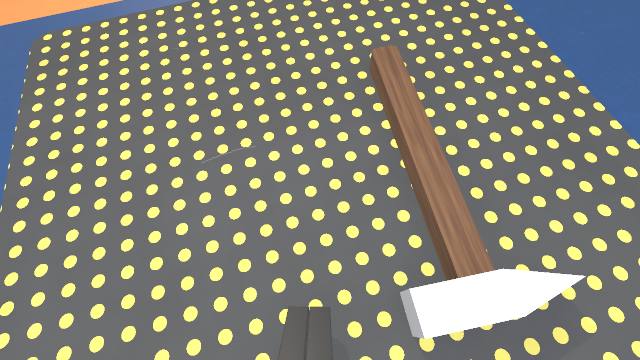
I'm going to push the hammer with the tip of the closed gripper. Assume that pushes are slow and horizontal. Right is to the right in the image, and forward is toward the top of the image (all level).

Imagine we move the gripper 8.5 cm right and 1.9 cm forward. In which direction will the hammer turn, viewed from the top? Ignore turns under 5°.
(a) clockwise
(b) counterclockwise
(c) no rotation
c

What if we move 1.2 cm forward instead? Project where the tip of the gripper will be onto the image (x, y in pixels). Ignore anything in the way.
(310, 289)
